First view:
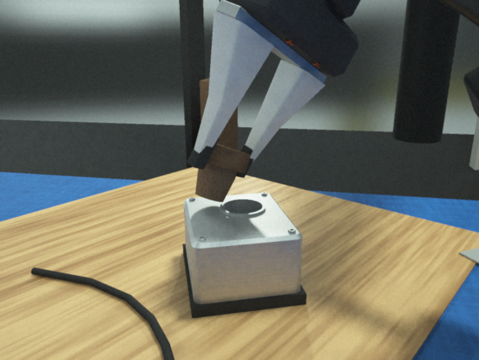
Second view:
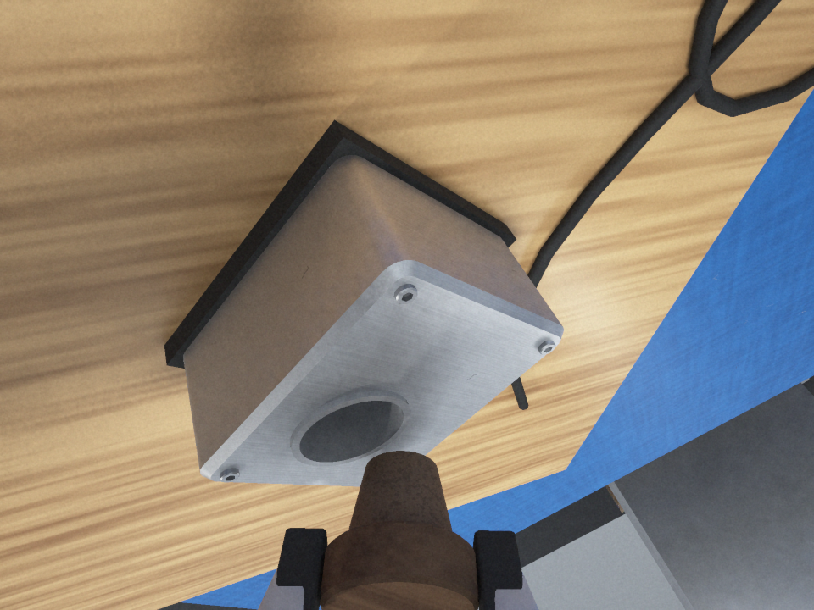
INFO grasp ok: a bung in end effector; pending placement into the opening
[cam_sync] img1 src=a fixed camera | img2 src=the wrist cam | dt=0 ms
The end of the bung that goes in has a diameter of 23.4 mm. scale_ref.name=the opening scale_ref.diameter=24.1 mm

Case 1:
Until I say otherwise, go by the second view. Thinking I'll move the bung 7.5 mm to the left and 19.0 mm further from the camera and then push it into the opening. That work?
No. That move goes the wrong way. Swing the bung's back end 20° to the right and 10° further from the camera, pivoting on its leading end. Shift the bung 7.5 mm to the left and 19.0 mm nearer to the camera. Then push it straight in.
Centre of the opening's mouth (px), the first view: [242, 206]
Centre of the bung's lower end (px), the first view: [209, 197]
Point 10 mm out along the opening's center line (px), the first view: [242, 190]
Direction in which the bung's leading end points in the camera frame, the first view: [-0.30, 0.95, 0.07]
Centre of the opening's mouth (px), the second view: [353, 433]
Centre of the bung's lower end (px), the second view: [401, 470]
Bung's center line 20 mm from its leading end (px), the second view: [400, 552]
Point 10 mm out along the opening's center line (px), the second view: [366, 473]
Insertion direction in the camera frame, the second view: [-0.35, -0.72, 0.60]
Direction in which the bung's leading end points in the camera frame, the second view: [0.01, -0.68, 0.73]
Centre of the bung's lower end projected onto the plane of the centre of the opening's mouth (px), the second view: [395, 454]
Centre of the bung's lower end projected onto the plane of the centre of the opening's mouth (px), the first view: [209, 204]
